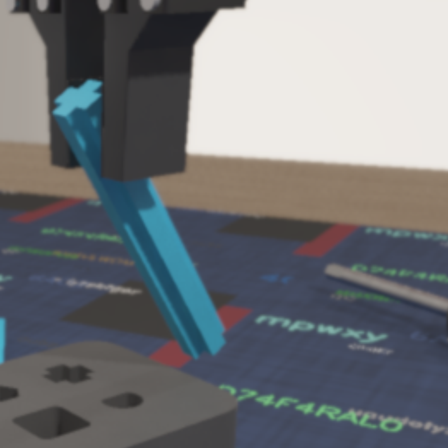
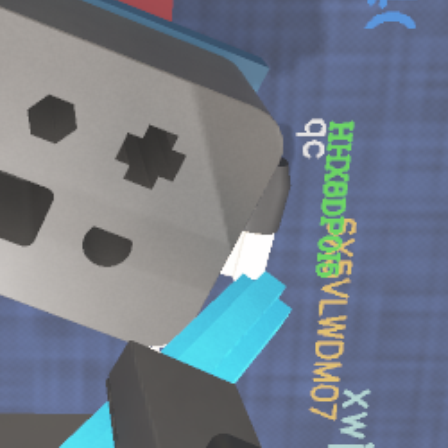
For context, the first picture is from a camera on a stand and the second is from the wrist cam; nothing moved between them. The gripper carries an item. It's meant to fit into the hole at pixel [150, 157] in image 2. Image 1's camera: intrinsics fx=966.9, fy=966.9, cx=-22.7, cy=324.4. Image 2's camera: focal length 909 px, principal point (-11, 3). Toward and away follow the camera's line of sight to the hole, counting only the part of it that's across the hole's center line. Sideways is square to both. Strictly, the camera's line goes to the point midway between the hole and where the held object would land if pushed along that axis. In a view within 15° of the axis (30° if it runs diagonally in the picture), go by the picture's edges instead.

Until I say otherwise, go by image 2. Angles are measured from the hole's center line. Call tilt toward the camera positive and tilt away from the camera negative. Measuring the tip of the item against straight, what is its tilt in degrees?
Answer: -23°
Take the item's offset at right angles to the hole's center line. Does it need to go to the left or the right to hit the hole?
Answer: left
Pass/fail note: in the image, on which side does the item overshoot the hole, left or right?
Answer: Right
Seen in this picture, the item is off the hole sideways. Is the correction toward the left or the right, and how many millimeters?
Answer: Toward the left, 12 mm
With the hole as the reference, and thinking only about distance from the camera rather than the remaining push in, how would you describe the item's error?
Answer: Further from the camera than the target
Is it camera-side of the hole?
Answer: No.
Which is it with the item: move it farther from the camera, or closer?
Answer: Move it closer to the camera, 38 mm.
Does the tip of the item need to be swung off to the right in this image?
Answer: No.
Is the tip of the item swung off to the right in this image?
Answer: Yes.
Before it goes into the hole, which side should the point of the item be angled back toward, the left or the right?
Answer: It should be angled back toward the left.
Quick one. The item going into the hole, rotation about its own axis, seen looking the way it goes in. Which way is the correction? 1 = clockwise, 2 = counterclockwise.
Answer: 2
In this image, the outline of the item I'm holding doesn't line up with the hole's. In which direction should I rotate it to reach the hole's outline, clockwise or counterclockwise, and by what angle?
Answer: Counterclockwise, 3°.
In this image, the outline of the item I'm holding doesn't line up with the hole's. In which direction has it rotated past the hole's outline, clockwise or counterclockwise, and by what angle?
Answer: Clockwise, 3°.
